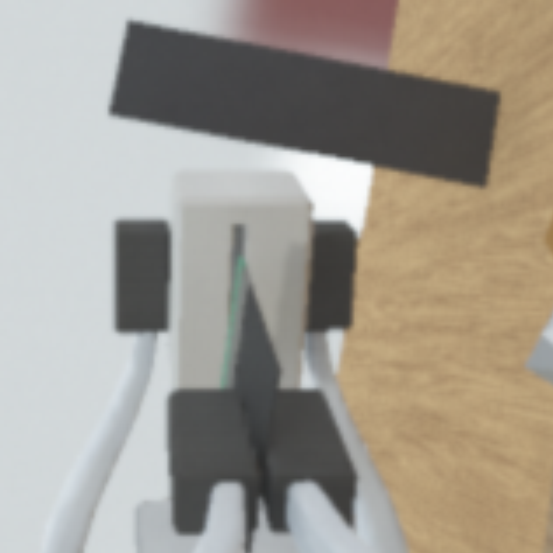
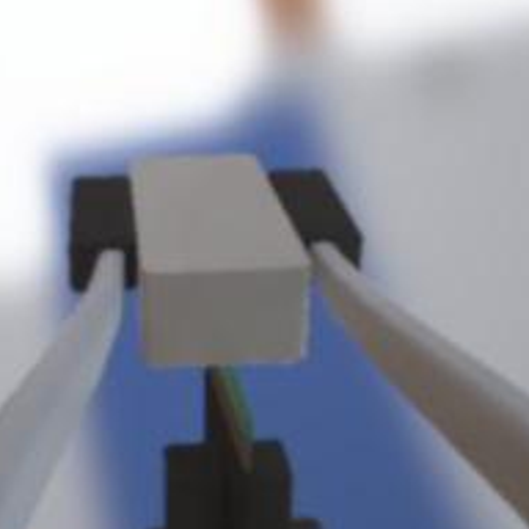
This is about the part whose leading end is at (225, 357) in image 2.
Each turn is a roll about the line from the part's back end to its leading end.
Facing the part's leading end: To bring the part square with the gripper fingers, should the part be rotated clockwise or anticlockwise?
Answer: clockwise
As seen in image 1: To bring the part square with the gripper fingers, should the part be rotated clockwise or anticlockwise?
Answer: anticlockwise
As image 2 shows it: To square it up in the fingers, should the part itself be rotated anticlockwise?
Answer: no
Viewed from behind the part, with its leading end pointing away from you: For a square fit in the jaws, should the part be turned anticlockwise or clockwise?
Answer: anticlockwise
